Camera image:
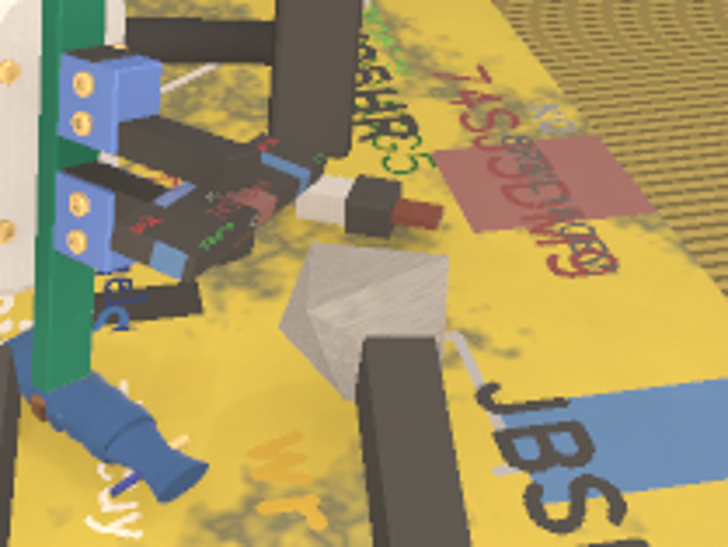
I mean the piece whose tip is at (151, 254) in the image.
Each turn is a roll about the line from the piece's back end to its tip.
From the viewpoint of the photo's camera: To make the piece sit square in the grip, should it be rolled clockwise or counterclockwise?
counterclockwise
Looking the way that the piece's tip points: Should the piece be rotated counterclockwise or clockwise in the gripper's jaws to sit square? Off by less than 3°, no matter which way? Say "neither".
clockwise
